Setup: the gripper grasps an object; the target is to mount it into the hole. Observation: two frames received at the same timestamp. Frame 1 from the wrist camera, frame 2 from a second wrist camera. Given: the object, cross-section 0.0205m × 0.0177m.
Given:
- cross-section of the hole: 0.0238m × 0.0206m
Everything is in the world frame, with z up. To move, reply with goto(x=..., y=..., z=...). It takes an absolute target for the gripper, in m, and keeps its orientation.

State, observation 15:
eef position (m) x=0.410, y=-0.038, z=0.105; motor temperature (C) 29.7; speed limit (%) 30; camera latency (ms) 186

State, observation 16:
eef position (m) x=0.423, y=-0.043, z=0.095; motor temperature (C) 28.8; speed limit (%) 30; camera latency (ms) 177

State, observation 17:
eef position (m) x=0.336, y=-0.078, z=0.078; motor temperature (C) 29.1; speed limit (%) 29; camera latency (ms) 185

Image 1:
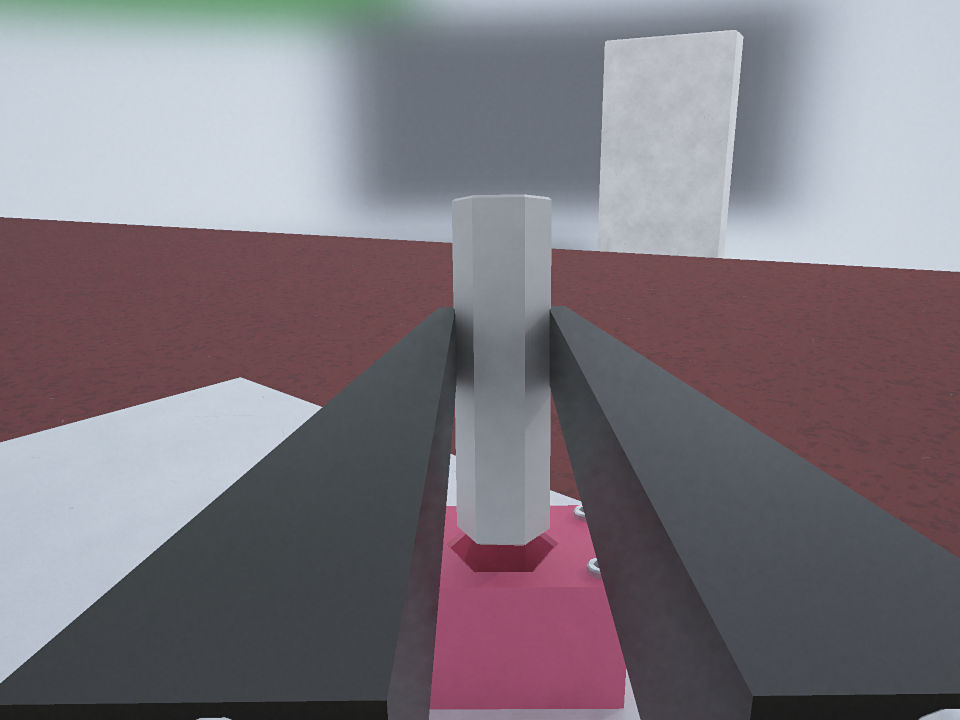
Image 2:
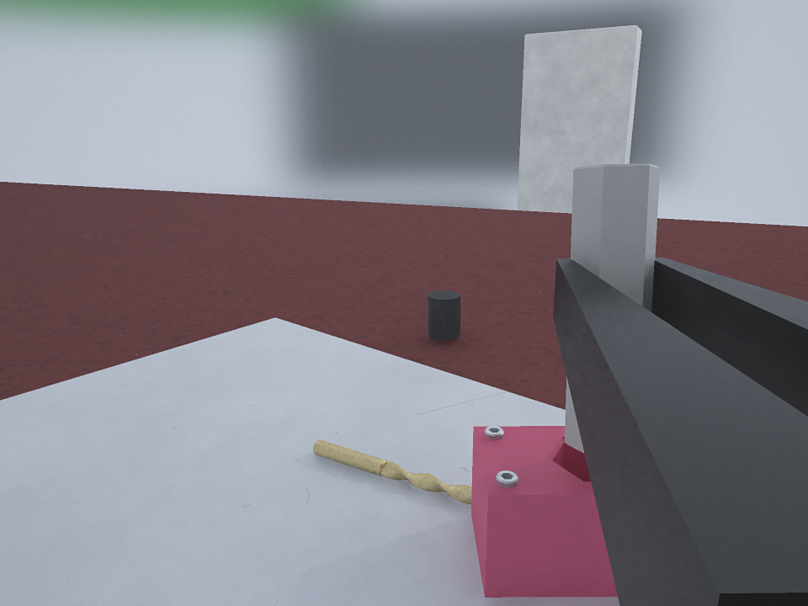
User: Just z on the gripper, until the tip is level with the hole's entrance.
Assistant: goto(x=0.336, y=-0.078, z=0.071)
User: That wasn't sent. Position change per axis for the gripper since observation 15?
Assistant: x=-0.074, y=-0.040, z=-0.027
